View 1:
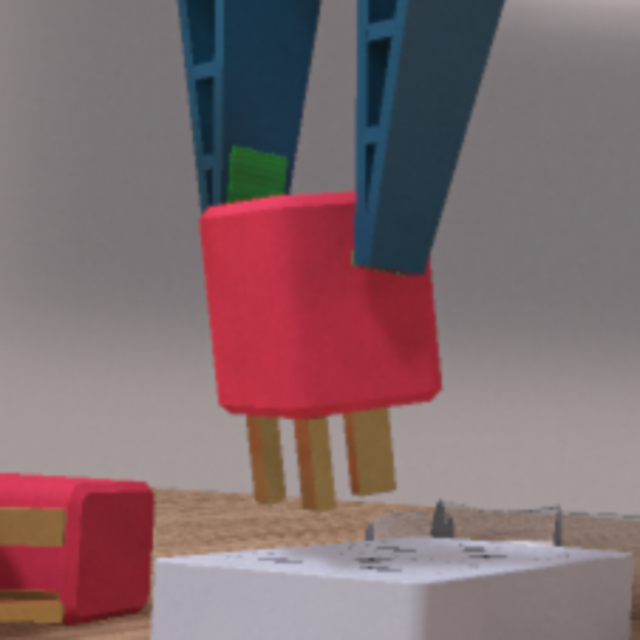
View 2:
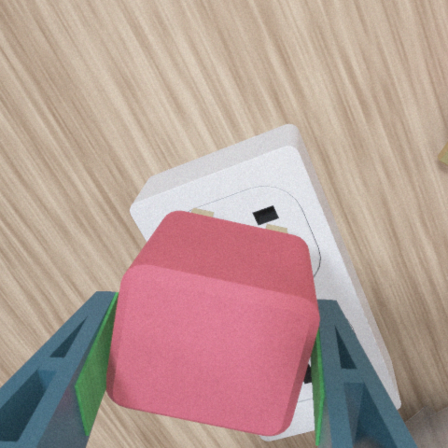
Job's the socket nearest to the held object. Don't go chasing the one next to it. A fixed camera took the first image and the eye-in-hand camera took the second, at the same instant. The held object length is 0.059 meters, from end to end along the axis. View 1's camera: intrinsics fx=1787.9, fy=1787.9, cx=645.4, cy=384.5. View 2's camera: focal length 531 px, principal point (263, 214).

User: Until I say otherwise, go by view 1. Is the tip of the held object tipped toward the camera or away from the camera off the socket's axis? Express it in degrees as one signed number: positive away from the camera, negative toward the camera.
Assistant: 5

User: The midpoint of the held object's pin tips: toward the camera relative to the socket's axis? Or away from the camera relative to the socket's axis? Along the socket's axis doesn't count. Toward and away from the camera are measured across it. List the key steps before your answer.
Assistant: View 1: tip at (339, 499), socket at (353, 562)
View 2: tip at (232, 252), socket at (245, 250)
Let g be the gap along the axis, d the offset away from view 1's camera, and s the offset to the right in view 1
s ≈ -3.4 mm
In view 1 it looks 12.1 mm out along the axis: 1.0 g + 0.08 d = 12.1
In view 2 it looks -3.7 mm across the axis (right is positive): 0.87 d - 0.49 s = -3.7
Solving: g = 12.6 mm, d = -6.2 mm
Answer: toward

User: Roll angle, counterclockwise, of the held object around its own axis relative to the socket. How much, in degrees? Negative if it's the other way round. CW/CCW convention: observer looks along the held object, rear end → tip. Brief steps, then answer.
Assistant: Across its tip, its midline runs from (285, 508) to (392, 490)
Matched to the socket, that would run from (309, 509) to (367, 489)
So it's rolled about 35° clockwise
Answer: -35

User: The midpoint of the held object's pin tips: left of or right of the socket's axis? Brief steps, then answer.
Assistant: Tip at (339, 499), socket at (353, 562)
Gap along the axis ≈ 12.6 mm
Pushed straight in, it lands at (335, 564)
Its miss has a component of 17.7 px left
Scale that way ≈ 5.15 px/mm
Offset = 17.7 / 5.15 = 3.4 mm
Answer: left

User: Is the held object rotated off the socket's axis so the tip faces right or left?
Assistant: right

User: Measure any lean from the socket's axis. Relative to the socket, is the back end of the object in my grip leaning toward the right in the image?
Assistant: No
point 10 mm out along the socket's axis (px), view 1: (356, 511)
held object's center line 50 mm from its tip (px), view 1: (313, 243)
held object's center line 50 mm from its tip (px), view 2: (213, 337)
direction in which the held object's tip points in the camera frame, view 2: [0.03, -0.29, 0.96]
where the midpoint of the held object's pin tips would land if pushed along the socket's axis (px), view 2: (237, 232)

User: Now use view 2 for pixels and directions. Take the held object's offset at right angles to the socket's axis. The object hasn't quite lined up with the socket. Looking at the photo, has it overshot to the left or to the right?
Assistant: It has overshot to the left.
